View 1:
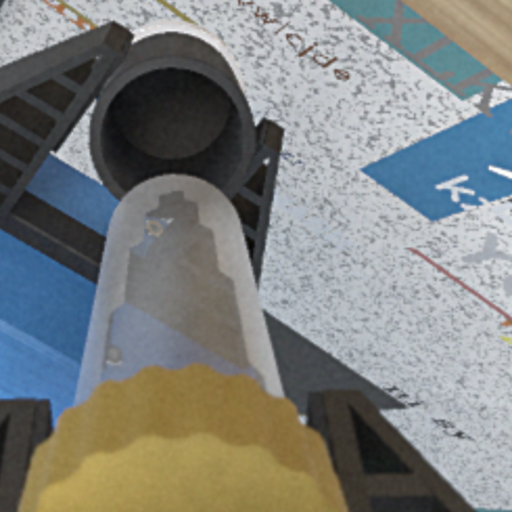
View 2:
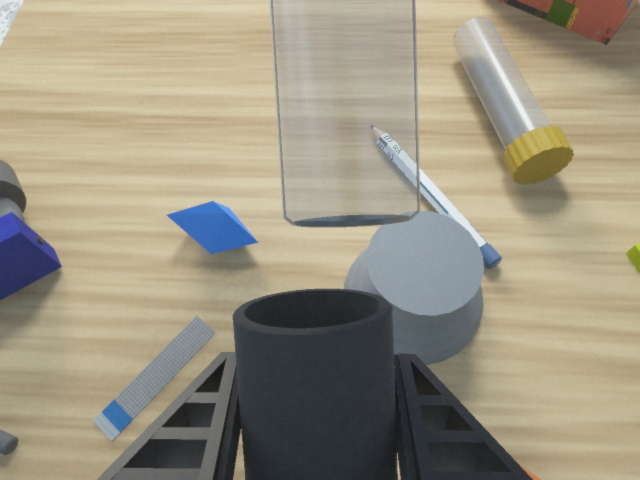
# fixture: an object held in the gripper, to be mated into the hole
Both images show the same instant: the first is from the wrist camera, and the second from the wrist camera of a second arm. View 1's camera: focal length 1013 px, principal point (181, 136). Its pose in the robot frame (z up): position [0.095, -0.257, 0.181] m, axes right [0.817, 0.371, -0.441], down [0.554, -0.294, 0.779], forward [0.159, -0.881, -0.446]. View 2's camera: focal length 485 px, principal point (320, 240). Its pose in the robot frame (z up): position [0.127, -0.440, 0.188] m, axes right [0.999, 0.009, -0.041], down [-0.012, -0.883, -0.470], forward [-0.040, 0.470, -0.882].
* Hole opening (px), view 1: (172, 139)
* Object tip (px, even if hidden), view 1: (175, 238)
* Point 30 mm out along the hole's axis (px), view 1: (173, 182)
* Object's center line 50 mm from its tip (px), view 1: (178, 376)
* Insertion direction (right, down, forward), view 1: [-0.01, -0.20, 0.98]
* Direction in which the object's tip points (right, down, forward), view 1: [-0.01, -0.20, 0.98]
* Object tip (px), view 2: (351, 220)
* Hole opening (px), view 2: (312, 306)
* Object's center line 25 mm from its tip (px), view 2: (344, 51)
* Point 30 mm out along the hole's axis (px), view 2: (303, 137)
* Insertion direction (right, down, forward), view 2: [0.05, 0.99, 0.13]
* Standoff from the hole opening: 16 mm
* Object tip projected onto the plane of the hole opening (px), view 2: (355, 322)
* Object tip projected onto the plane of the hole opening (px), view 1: (174, 210)

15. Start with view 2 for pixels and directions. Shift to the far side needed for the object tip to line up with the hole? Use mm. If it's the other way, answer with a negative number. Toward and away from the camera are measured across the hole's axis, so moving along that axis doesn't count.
10

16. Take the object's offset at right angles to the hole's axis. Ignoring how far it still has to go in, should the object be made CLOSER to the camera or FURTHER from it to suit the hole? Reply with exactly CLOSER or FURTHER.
FURTHER

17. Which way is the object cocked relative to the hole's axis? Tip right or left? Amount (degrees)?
0 degrees

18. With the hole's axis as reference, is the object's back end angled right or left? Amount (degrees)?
0 degrees
